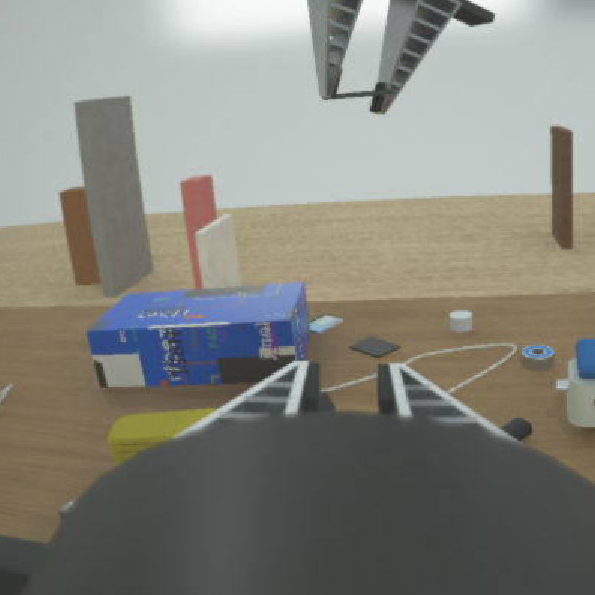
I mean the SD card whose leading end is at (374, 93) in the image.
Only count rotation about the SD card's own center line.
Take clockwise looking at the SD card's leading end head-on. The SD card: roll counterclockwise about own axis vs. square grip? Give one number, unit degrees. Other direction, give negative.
20.1
